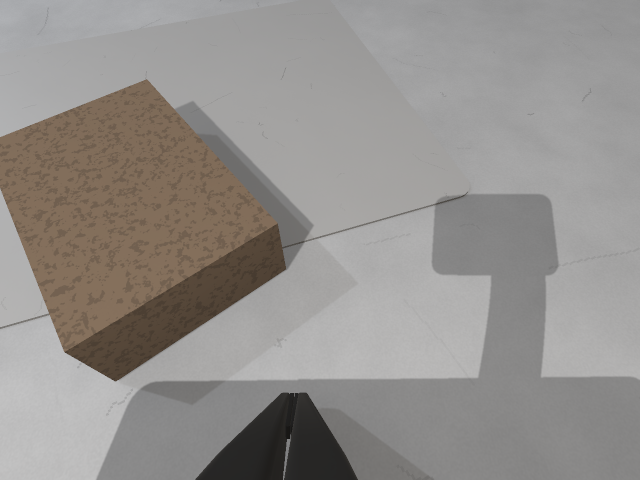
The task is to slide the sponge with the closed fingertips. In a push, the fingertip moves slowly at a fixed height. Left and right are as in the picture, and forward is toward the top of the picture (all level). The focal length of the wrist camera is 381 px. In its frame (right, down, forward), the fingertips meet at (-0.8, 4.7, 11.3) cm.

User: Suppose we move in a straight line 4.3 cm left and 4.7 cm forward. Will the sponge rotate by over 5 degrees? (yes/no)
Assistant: no
